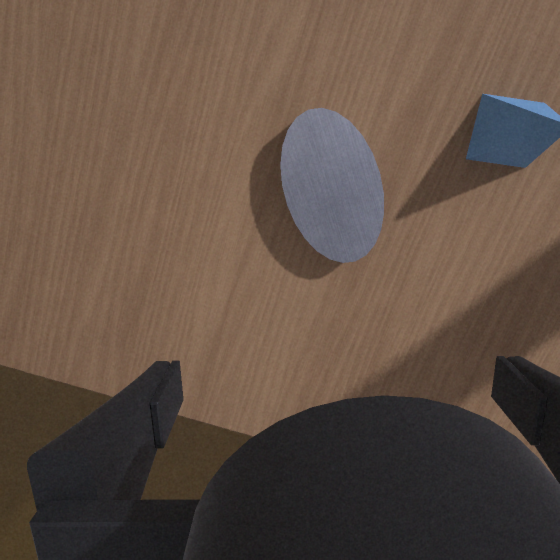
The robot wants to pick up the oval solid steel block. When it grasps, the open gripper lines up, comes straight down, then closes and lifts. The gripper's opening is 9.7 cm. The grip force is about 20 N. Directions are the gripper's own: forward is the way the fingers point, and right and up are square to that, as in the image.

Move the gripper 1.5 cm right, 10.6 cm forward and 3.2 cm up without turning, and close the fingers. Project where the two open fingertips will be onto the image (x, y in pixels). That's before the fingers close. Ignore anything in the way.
[250, 222] and [436, 218]

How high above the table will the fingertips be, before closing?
1.0 cm

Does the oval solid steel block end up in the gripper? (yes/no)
yes

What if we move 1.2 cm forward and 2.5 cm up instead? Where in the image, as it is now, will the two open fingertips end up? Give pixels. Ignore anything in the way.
[183, 293] and [485, 288]

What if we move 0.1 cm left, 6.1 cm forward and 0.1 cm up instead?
[210, 308] and [427, 305]

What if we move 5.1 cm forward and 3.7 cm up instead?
[203, 233] and [445, 228]

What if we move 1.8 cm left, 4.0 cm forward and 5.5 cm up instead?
[143, 191] and [410, 185]

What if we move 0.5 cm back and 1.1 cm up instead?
[175, 355] and [504, 351]

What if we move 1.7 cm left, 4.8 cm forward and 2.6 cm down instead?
[173, 377] and [395, 374]
